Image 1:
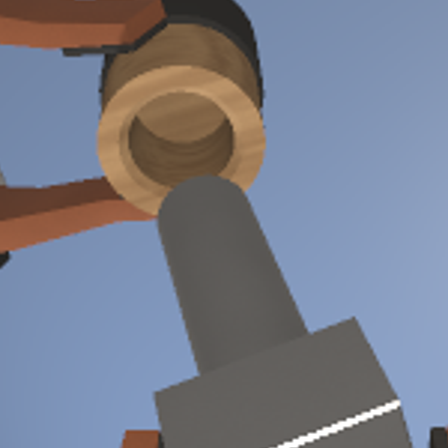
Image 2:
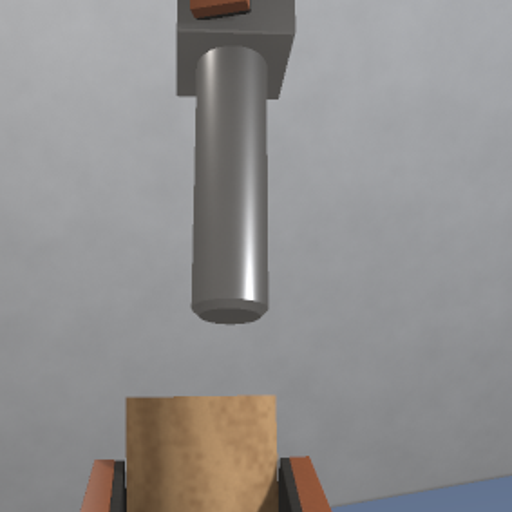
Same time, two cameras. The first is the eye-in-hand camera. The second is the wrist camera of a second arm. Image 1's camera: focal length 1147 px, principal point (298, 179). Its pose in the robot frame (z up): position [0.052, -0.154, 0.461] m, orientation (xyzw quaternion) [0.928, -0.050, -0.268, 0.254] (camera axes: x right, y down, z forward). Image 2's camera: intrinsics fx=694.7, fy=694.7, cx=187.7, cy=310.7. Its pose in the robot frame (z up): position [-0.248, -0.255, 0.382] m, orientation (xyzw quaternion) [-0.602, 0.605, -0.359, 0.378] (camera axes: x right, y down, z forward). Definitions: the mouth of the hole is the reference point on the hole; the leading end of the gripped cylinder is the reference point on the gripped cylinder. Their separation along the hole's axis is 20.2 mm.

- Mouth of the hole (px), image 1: (181, 144)
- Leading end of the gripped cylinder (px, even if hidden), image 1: (202, 214)
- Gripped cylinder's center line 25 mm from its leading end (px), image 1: (224, 273)
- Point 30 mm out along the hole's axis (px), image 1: (181, 206)
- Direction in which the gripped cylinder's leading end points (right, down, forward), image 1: [-0.24, -0.42, 0.87]
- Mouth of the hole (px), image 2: (200, 396)
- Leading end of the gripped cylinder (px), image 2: (229, 316)
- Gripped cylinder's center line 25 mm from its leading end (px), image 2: (230, 226)
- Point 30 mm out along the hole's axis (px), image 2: (198, 277)
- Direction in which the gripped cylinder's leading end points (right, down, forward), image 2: [-0.02, 0.96, -0.27]
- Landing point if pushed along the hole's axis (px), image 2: (231, 395)
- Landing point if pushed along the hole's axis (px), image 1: (201, 172)

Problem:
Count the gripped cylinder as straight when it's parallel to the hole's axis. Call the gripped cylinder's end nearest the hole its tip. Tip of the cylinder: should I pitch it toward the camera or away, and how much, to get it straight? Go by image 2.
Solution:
Away, 9°

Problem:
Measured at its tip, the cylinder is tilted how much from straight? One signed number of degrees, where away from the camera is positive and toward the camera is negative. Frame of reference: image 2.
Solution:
-9°

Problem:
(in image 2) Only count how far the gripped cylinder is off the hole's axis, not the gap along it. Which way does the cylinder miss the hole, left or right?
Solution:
right

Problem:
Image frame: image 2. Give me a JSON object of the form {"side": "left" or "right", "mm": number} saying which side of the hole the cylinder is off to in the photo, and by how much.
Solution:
{"side": "right", "mm": 8}

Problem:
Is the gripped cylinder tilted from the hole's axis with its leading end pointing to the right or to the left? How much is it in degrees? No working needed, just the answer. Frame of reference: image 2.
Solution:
2 degrees left

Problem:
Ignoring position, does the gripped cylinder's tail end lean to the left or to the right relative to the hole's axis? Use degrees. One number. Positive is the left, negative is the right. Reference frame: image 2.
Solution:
-2

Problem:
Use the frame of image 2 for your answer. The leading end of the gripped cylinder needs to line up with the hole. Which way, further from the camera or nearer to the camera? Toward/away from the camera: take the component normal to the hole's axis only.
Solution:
Nearer

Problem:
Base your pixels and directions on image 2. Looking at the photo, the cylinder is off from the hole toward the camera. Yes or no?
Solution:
No

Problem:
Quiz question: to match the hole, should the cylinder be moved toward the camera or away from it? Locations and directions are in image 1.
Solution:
Toward it

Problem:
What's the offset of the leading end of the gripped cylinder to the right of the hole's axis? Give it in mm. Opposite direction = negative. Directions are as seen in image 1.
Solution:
+4

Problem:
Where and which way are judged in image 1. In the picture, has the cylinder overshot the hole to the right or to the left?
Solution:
It has overshot to the right.
